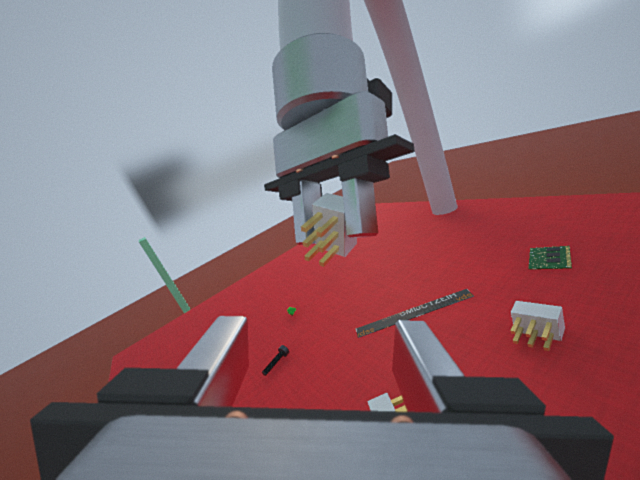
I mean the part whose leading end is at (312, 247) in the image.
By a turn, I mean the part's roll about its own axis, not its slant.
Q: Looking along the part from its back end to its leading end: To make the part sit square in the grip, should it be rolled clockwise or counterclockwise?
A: clockwise

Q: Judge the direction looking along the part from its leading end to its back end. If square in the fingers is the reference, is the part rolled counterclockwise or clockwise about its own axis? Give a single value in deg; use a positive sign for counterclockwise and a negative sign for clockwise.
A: -25

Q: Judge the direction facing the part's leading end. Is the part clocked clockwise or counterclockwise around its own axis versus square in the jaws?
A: clockwise
